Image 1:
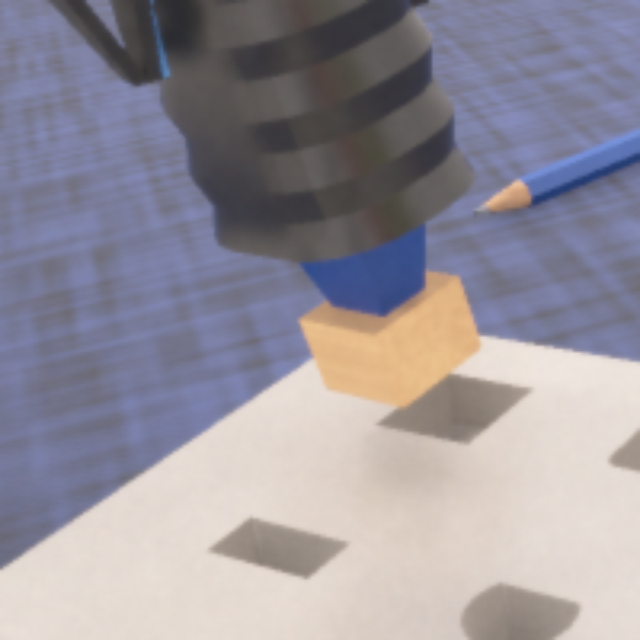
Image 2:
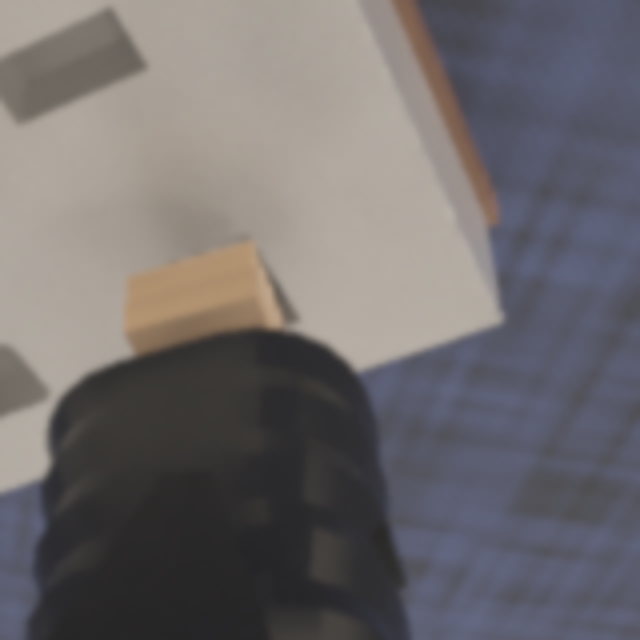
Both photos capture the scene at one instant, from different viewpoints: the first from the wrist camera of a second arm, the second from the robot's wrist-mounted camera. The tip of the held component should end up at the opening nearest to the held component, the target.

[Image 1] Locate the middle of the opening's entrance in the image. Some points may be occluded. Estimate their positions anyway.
[455, 406]
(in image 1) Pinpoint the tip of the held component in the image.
[405, 370]
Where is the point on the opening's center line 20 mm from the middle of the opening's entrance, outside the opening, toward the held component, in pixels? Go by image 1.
[431, 280]
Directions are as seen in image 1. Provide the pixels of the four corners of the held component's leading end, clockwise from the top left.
[330, 390], [407, 335], [479, 350], [403, 408]
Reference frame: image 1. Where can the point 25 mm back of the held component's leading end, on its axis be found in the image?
[347, 210]
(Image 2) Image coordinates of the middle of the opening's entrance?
[219, 299]
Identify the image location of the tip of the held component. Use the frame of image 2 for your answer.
[210, 307]
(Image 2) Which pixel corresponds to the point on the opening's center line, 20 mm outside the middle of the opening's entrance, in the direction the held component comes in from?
[217, 412]
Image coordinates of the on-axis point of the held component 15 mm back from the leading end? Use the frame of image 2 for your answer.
[213, 384]
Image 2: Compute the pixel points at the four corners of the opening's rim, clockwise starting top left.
[132, 277], [247, 232], [302, 321], [193, 360]
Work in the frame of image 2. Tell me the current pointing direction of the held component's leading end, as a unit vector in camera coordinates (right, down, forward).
[-0.05, -0.72, 0.70]
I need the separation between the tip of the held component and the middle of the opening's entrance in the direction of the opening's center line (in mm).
8.8 mm
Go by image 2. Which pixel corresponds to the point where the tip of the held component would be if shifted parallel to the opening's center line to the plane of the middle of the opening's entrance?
[211, 260]
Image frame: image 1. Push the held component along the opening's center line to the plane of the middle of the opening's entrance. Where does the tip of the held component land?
[416, 425]
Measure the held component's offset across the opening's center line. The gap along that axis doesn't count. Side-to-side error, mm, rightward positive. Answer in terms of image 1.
-5.9 mm
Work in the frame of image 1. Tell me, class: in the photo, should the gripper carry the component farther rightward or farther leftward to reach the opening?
It should carry it farther rightward.
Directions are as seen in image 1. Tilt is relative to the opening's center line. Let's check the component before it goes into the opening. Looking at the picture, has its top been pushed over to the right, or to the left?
Left
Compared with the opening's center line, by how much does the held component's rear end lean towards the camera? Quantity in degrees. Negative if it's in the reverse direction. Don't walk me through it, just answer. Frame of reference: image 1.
0.7
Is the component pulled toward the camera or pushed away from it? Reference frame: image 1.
pulled
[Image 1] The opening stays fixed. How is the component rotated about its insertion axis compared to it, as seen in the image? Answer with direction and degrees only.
clockwise 8.5 degrees
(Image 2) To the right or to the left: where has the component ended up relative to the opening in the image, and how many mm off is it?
To the left, 1.0 mm
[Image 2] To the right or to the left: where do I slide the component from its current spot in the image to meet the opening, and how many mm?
To the right, 1.0 mm
